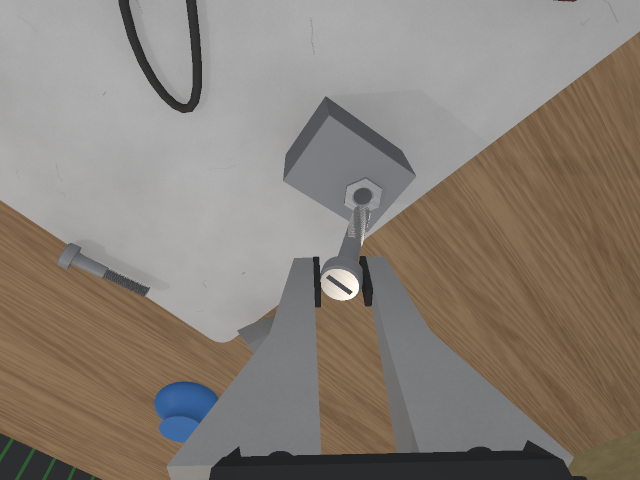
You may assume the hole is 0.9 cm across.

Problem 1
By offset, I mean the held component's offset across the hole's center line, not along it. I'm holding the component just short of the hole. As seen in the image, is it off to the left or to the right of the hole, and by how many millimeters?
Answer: To the left, 2.3 mm
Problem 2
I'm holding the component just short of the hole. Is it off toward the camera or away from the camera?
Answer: It's off toward the camera.
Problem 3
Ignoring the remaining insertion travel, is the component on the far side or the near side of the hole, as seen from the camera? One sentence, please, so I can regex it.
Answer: It is on the near side.
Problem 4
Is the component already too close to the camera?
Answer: Yes
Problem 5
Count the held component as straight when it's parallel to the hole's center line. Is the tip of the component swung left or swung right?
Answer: It's swung right.
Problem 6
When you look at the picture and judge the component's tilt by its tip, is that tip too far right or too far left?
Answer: The tip is too far right.
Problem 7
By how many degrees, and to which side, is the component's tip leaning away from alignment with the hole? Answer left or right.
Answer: 14 degrees, right
